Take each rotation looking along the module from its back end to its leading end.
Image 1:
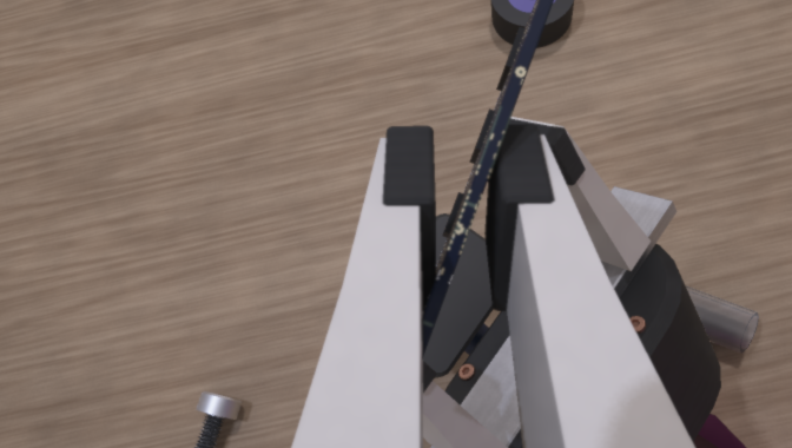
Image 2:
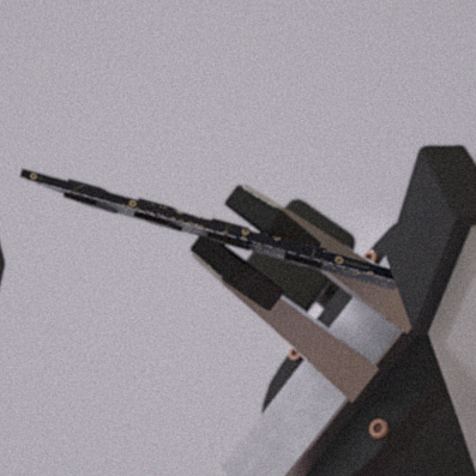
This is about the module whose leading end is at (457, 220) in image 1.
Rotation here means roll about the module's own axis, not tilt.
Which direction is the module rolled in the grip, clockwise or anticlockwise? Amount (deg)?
Clockwise, 21°
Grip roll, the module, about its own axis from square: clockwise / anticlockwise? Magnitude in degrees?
Clockwise, 21°
